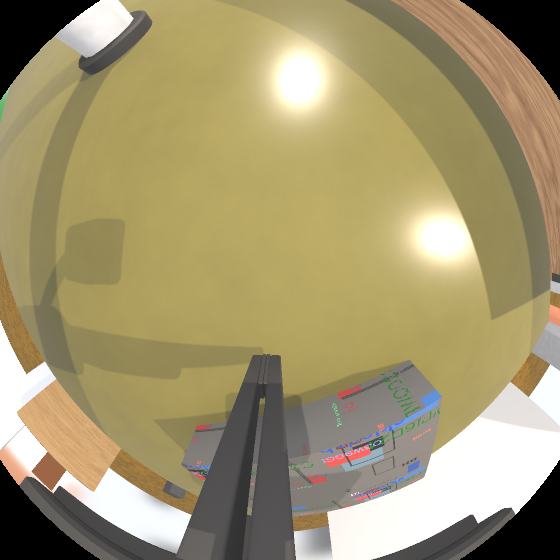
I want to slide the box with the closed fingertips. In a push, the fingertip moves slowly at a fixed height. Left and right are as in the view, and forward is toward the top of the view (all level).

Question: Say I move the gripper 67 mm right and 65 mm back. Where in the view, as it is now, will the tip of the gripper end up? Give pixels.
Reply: [357, 423]

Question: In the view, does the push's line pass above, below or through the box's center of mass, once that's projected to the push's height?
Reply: Above it

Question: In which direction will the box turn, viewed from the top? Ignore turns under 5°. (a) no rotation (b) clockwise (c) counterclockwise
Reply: b

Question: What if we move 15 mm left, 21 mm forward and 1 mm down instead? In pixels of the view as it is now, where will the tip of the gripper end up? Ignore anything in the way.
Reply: [239, 327]

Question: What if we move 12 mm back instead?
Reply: [267, 377]
